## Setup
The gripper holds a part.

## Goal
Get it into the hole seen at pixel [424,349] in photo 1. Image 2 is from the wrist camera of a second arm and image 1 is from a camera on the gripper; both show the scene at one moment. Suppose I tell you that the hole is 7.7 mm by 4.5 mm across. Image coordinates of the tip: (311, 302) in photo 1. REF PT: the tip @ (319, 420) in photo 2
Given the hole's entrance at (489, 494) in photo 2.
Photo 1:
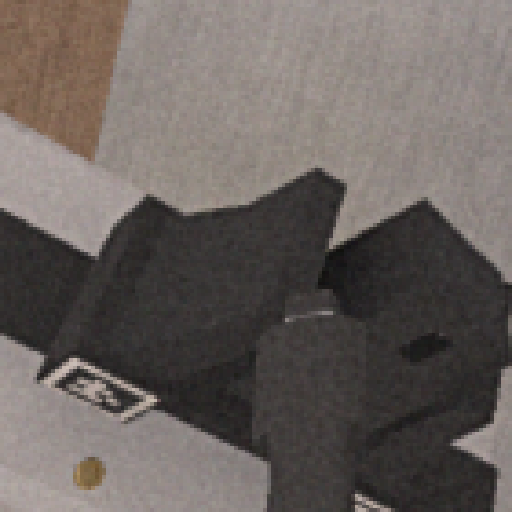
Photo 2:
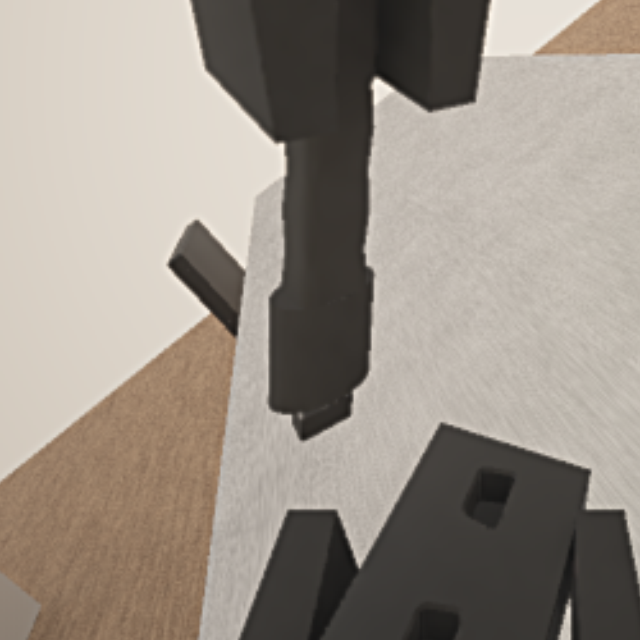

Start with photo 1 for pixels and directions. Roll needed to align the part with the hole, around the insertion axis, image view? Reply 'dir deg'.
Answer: ccw 27

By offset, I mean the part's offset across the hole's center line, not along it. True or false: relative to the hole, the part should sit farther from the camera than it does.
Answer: True

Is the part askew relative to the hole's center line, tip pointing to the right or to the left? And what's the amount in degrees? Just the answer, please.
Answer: Left, 3 degrees

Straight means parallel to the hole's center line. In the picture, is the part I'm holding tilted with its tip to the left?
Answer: Yes

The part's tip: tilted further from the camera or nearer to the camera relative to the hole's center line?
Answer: Further
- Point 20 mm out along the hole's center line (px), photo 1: (431, 487)
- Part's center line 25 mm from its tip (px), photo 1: (311, 489)
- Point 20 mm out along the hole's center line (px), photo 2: (500, 363)
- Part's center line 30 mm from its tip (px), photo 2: (326, 203)
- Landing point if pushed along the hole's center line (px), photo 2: (320, 451)
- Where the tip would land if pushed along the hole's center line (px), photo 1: (313, 270)

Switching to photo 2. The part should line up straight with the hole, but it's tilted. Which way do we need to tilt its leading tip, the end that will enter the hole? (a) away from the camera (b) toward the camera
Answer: a

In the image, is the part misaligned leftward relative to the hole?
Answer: Yes
